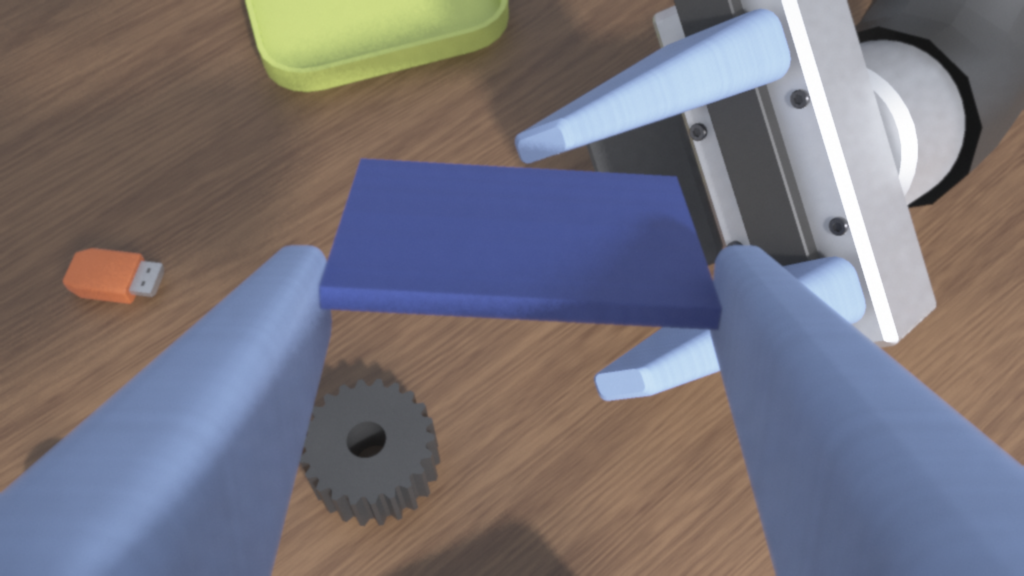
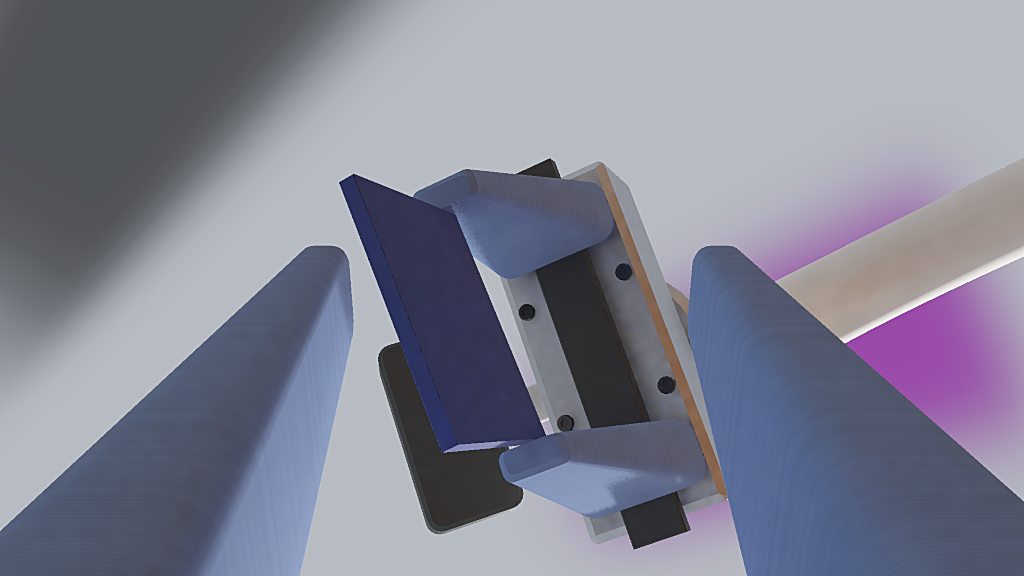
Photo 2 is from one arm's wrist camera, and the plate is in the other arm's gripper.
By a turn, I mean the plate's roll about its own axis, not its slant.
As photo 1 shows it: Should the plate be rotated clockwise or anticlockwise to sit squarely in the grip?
Anticlockwise
